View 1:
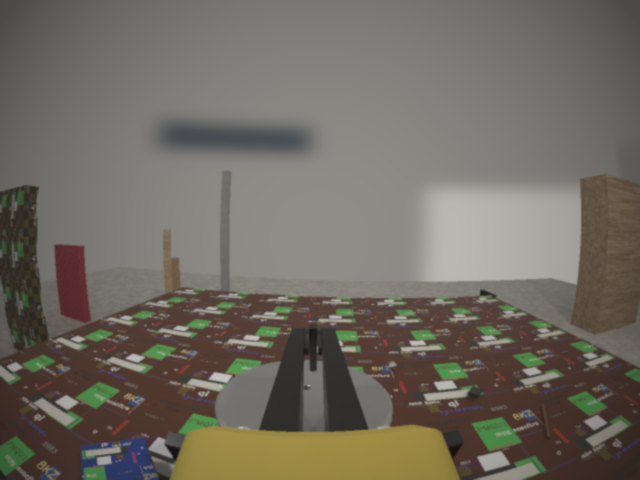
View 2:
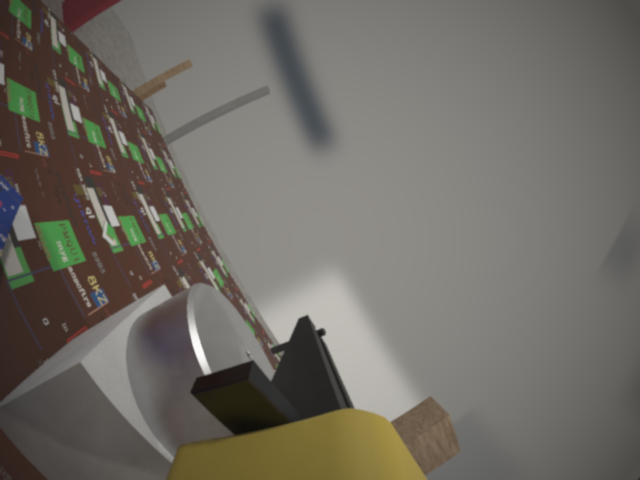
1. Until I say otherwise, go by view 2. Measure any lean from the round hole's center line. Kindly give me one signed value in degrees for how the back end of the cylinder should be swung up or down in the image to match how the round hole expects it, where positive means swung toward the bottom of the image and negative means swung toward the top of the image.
-6°
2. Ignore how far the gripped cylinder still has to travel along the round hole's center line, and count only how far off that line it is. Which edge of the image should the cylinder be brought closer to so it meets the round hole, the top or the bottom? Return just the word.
top
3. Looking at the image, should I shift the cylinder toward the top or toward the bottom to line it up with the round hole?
Shift it toward the top of the image.
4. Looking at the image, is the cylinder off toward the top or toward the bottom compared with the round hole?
It's off toward the bottom of the image.
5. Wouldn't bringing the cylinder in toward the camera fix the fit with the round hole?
Yes
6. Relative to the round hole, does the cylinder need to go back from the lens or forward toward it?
Forward toward the lens, 2 mm.
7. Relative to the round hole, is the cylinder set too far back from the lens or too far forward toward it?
Too far back from the lens, 2 mm.
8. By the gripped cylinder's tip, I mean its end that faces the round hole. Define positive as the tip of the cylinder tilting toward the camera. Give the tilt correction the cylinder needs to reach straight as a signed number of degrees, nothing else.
13
